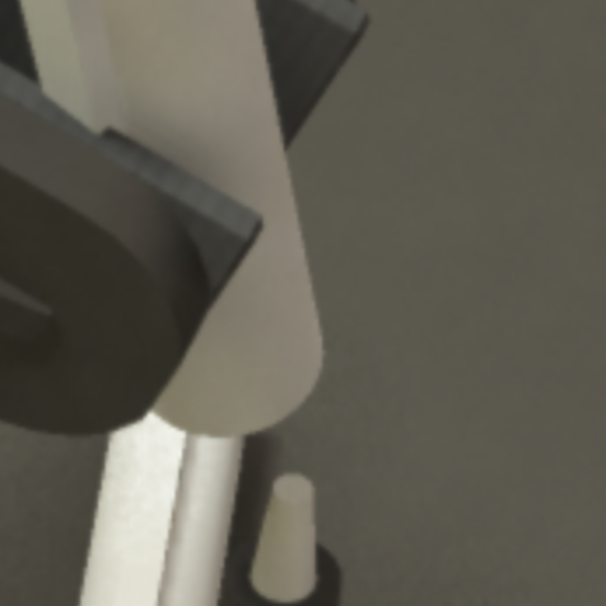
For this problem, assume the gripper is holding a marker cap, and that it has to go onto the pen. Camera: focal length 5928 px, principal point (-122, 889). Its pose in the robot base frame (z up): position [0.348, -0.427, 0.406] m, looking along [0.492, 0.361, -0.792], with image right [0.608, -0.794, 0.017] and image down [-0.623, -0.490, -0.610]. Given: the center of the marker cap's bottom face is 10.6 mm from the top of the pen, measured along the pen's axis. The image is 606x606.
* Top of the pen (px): (293, 488)
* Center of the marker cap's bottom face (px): (229, 363)
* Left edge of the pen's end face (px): (273, 486)
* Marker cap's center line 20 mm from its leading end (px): (185, 164)
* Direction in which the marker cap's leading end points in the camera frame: [0.18, 0.52, 0.83]
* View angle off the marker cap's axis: 38°
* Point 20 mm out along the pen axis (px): (316, 273)
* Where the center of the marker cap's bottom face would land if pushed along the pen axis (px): (218, 475)

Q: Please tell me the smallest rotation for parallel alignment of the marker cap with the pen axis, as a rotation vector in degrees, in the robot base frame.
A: [6, 11, 0]

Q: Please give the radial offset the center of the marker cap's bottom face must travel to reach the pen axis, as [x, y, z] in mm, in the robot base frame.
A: [2.0, -4.4, 0.0]

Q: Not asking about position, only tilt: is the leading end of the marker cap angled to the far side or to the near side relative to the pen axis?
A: Far side

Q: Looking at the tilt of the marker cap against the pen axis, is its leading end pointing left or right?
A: Right

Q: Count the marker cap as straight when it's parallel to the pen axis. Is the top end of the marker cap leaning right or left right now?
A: Left

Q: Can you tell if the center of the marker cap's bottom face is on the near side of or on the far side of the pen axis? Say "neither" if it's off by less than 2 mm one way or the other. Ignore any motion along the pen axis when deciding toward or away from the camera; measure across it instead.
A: neither

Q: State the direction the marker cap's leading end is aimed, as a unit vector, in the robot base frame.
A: [0.19, -0.10, -0.98]

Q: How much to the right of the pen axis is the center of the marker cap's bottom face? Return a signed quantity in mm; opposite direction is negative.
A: -4.8

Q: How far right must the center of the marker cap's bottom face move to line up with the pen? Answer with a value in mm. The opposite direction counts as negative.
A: +4.8
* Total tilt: 13°
